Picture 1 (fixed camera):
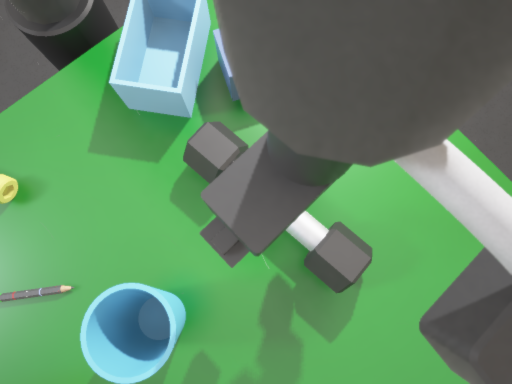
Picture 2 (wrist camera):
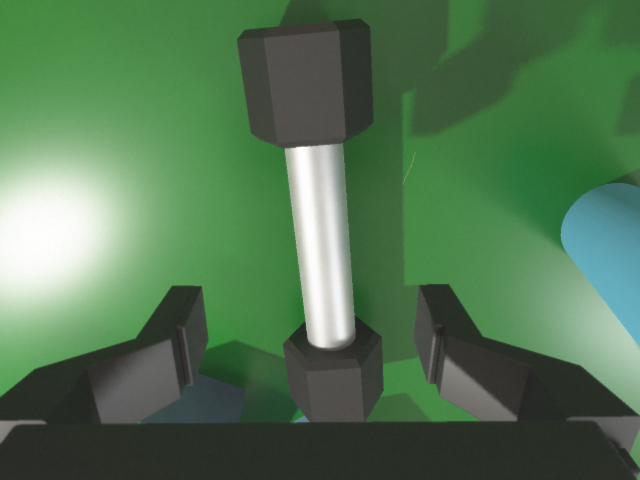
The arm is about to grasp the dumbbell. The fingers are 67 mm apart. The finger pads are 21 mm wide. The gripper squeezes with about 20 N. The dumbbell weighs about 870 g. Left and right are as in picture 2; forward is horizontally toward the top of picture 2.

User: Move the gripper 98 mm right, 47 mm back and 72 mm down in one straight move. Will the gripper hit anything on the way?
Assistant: Yes

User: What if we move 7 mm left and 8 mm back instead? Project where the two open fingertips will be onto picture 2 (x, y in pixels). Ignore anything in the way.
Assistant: [185, 334] and [391, 333]

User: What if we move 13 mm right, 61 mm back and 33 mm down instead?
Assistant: [267, 387] and [419, 386]

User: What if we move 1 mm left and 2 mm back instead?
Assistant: [202, 318] and [411, 317]
